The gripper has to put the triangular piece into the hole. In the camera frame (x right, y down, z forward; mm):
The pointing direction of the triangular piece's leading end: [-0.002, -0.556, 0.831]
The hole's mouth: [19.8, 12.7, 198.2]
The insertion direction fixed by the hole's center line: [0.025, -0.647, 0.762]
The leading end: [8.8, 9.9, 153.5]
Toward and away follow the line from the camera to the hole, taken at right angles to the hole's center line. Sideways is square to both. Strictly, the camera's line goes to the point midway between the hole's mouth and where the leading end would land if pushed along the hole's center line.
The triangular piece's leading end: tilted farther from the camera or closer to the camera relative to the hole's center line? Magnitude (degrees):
6° farther

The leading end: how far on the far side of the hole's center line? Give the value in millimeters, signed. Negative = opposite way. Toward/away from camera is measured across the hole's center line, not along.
-31.9

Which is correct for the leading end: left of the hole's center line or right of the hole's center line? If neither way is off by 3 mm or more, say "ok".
left

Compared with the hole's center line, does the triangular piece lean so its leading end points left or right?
left
